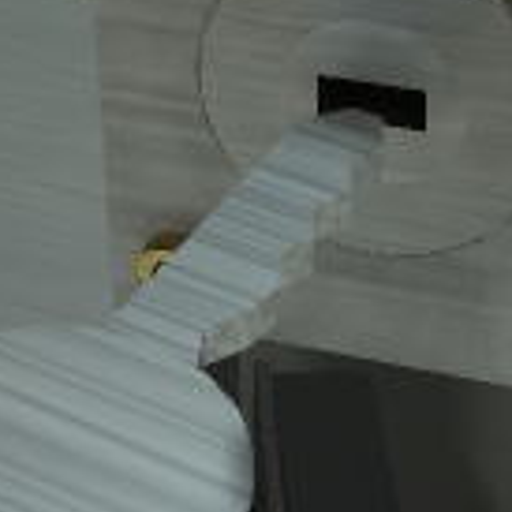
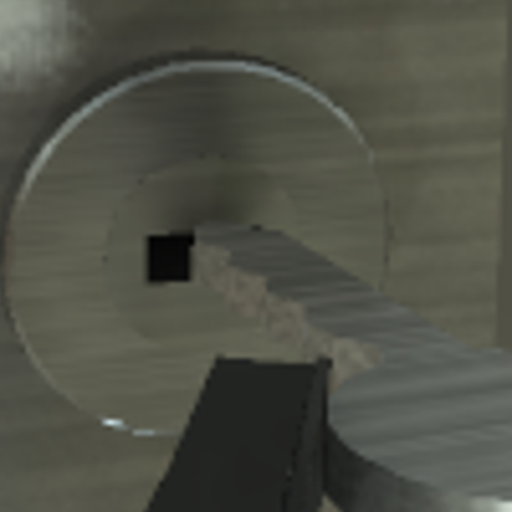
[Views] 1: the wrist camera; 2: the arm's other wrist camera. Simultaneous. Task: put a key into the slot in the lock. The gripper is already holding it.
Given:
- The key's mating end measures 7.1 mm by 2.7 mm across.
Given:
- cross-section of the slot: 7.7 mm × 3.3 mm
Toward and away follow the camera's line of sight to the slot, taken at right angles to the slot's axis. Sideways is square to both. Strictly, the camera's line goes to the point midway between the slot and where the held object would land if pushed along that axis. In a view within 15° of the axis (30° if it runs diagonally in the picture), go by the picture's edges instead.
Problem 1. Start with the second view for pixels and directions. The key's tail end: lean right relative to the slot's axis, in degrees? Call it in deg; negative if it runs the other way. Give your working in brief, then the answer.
Tip at [208, 243]
30 mm back along its center line: [457, 404]
If it were straight, that would be at [360, 424]
The difference has a component of 101.3 px right
At about 17.75 px/mm, that's 101.3 / 17.75 = 5.7 mm
Its tail end leans asin(5.7 / 30) = 11° that way, so its tip points left
Final answer: 11

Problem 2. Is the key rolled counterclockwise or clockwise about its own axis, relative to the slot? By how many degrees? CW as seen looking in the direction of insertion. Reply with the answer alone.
Clockwise, 3°

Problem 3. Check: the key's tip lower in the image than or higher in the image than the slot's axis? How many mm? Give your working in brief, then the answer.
Tip at [208, 243], slot at [204, 254]
Gap along the axis ≈ 1.4 mm
Pushed straight in, it lands at [202, 236]
Its miss has a component of 18.2 px toward the top of the picture
Scale that way ≈ 14.73 px/mm
Offset = 18.2 / 14.73 = 1.2 mm
Final answer: Higher, 1.2 mm

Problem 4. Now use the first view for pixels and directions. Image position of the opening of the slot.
[371, 102]

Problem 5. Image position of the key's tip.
[367, 129]

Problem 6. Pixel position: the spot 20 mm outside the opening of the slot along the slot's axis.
[280, 281]

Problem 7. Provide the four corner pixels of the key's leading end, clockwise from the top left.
[354, 107], [382, 117], [380, 150], [352, 141]

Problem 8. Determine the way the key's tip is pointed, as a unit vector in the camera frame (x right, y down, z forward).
[0.47, -0.38, 0.80]

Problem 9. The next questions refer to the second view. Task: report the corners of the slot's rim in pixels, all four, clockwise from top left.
[145, 236], [262, 225], [261, 273], [145, 284]

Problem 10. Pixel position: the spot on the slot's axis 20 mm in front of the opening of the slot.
[298, 368]

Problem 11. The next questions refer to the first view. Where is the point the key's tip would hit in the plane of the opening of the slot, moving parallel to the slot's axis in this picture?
[372, 118]

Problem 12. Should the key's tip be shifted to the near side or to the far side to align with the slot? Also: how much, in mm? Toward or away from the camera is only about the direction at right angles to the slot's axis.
Near side, 1.1 mm

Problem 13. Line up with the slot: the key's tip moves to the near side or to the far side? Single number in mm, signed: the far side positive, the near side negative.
-1.1
